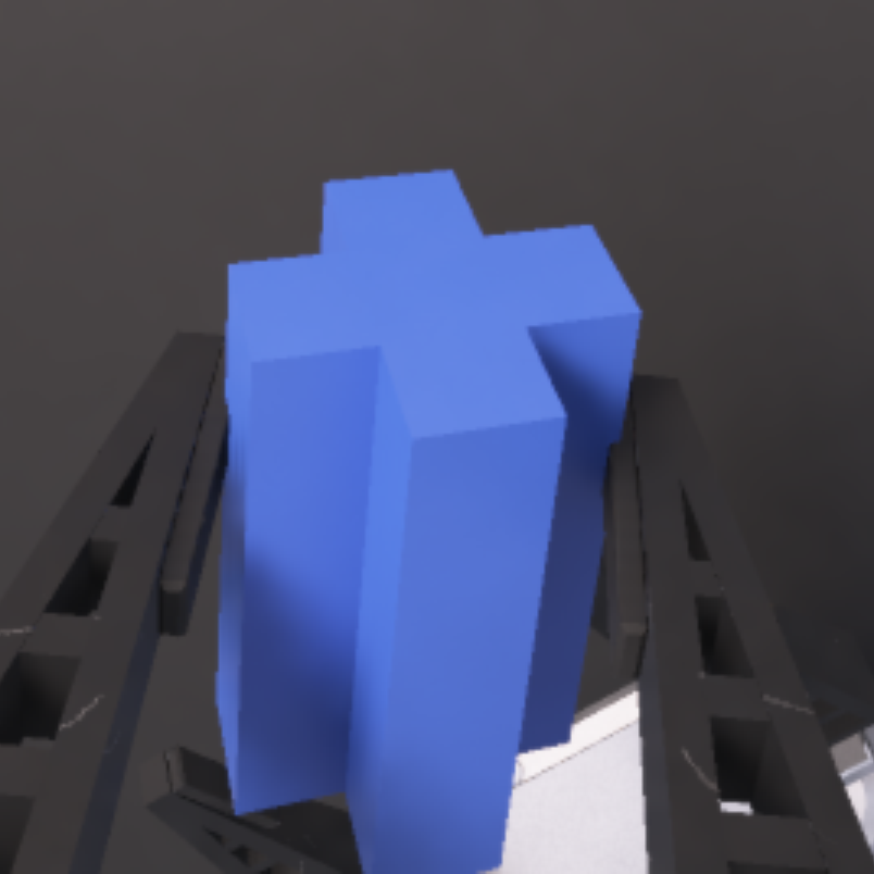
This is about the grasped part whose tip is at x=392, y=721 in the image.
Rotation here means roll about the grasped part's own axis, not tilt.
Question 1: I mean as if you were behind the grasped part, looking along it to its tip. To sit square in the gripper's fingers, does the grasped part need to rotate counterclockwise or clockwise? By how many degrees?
19° clockwise
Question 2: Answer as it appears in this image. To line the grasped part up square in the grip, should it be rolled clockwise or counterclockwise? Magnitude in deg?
19° clockwise
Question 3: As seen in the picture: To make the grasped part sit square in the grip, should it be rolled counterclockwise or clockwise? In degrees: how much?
19° clockwise
